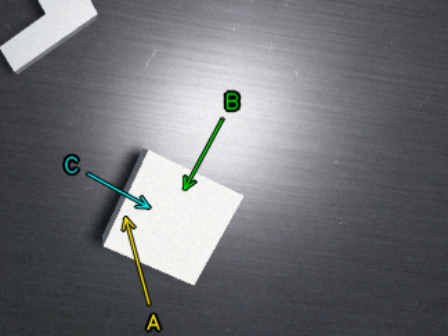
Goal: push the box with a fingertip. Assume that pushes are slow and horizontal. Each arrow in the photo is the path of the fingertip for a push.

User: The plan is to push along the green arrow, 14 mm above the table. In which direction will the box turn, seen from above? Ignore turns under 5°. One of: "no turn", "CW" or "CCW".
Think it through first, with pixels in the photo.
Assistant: The push goes from (222, 119) to (184, 188).
In the photo, it goes mostly down.
The center of mass is at (168, 217).
The push's line passes through the center of mass.
Pushing down, through the center of mass, slides it with almost no turn.
Answer: no turn
